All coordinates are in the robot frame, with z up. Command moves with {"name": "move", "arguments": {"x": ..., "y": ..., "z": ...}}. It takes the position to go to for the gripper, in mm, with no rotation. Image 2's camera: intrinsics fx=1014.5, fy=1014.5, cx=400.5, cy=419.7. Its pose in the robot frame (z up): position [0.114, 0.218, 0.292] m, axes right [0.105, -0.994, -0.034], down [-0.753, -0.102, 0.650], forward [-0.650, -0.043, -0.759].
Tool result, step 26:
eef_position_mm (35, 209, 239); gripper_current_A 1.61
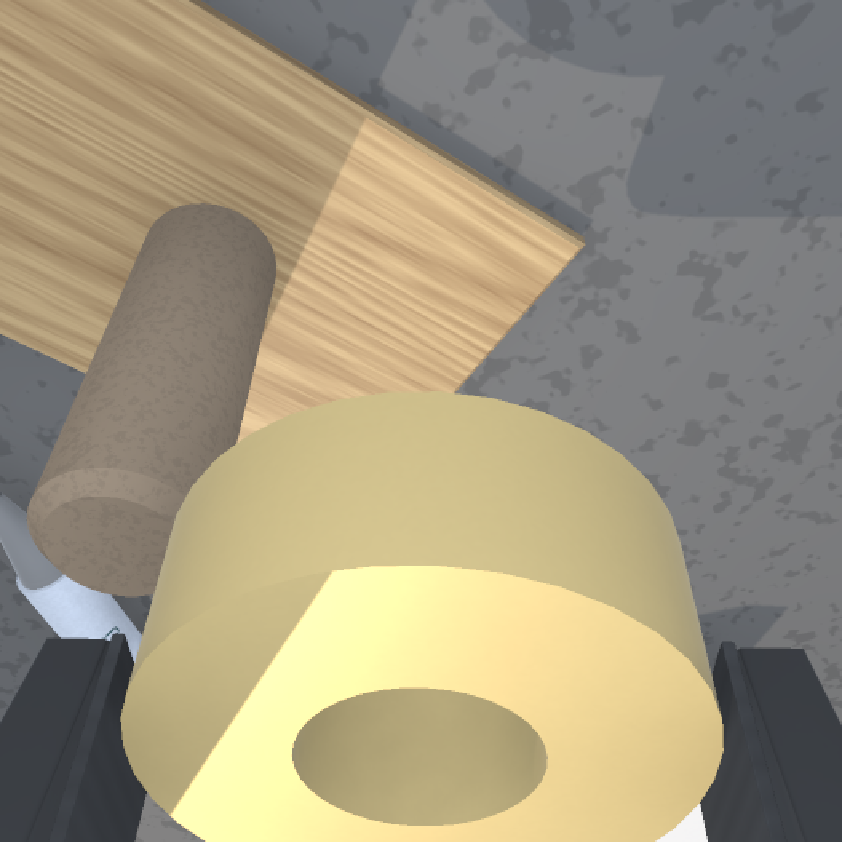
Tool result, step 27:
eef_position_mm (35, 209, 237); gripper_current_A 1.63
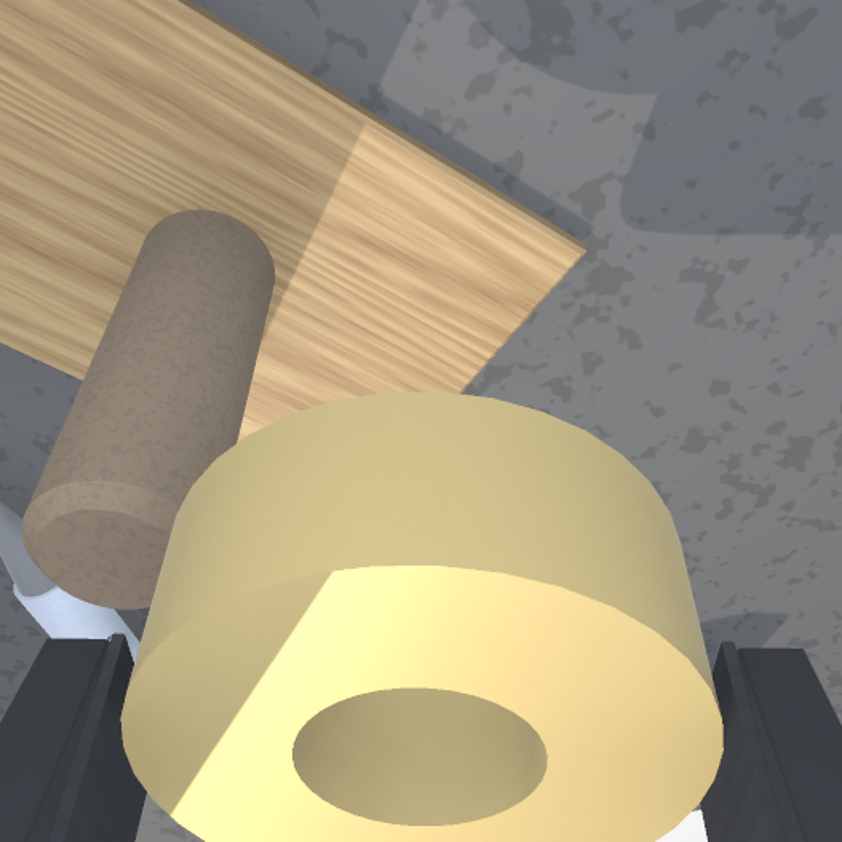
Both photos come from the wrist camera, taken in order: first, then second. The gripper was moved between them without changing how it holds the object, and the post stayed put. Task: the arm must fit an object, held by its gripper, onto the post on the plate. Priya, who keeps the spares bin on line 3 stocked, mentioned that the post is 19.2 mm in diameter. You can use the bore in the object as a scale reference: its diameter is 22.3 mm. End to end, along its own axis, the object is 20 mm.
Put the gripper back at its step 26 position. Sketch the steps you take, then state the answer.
Now at (35, 209, 237)
Move by (0, 0, 2)
x: 35 + 0 = 35
y: 209 + 0 = 209
z: 237 + 2 = 239
Answer: {"name": "move", "arguments": {"x": 35, "y": 209, "z": 239}}
